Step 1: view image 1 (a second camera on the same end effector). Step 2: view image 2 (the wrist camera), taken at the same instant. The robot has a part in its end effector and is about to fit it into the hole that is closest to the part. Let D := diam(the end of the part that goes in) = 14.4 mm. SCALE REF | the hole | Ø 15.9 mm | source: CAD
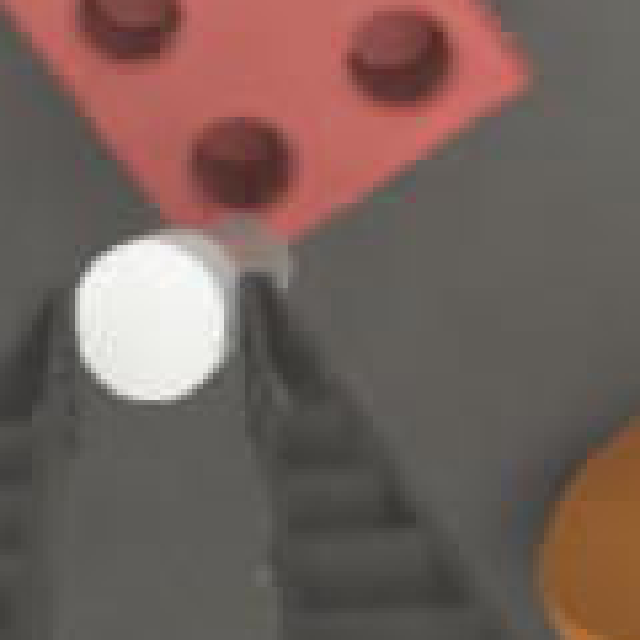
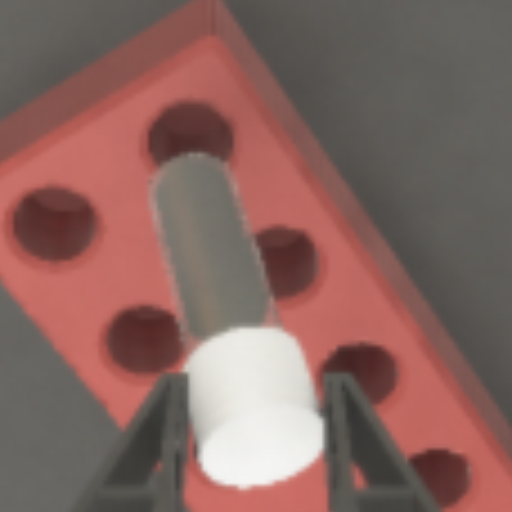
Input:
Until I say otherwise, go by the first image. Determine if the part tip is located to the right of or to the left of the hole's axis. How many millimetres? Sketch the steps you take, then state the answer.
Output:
Tip at (242,265), hole at (240,168)
Gap along the axis ≈ 26.3 mm
Pushed straight in, it lands at (242,195)
Its miss has a component of 1.1 px to the right
Scale that way ≈ 6.23 px/mm
Offset = 1.1 / 6.23 = 0.2 mm
Answer: right, 0.2 mm

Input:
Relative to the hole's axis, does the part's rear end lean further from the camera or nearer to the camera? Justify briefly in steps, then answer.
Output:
Tip at (242,265)
50 mm back along its center line: (152,318)
If it were straight, that would be at (243,455)
The difference has a component of 121.6 px nearer to the camera
At about 8.14 px/mm, that's 121.6 / 8.14 = 14.9 mm
Its rear end leans asin(14.9 / 50) = 17° that way, so its tip points further from the camera
Answer: nearer

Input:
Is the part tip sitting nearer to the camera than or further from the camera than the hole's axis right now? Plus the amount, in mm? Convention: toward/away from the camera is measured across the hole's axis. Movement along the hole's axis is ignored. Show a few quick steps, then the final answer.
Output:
The first image: tip at (242,265), hole at (240,168)
The second image: tip at (190,183), hole at (190,145)
Let g be the gap along the axis, d the offset away from the first image's camera, and s the offset to the right in the first image
s ≈ 0.2 mm
In the first image it looks 13.9 mm out along the axis: 0.36 g + 0.93 d = 13.9
In the second image it looks 6.1 mm out along the axis: 0.4 g - 0.92 d - 0.02 s = 6.1
Solving: g = 26.3 mm, d = 4.8 mm
Answer: further, 4.8 mm

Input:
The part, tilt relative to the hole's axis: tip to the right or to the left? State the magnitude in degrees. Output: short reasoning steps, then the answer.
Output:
Tip at (242,265)
50 mm back along its center line: (152,318)
If it were straight, that would be at (243,455)
The difference has a component of 89.9 px to the left
At about 8.93 px/mm, that's 89.9 / 8.93 = 10.1 mm
Its rear end leans asin(10.1 / 50) = 12° that way, so its tip points to the right
Answer: right, 12°
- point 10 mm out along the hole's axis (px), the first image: (240,191)
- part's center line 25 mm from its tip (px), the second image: (221,296)
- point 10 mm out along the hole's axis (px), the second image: (190,168)
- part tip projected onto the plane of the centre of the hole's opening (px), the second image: (190,121)

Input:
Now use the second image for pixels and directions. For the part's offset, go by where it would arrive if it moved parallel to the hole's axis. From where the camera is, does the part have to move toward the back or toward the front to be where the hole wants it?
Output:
back
